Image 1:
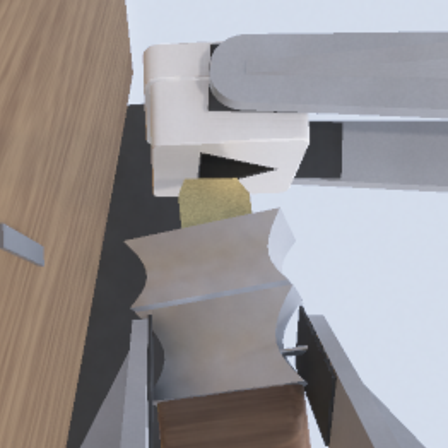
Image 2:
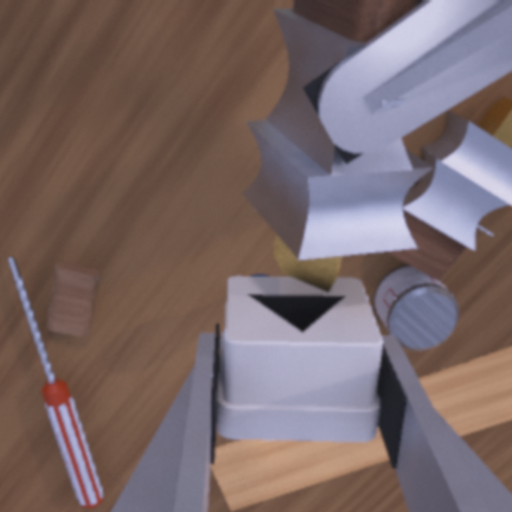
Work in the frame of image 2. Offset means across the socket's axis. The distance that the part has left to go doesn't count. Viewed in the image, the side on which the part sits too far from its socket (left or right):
Right
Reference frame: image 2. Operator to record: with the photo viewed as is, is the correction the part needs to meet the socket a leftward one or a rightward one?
Leftward
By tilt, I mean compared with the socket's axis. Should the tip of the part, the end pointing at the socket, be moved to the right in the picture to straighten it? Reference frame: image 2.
Yes
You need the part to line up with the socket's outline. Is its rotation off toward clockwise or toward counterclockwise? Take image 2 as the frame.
It's off toward counterclockwise.
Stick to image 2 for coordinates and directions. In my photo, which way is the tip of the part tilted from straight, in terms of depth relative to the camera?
Away from the camera
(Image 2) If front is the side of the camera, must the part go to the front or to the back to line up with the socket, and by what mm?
To the front, 5.4 mm.
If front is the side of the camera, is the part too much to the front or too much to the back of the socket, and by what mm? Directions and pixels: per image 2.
Too much to the back, 5.4 mm.
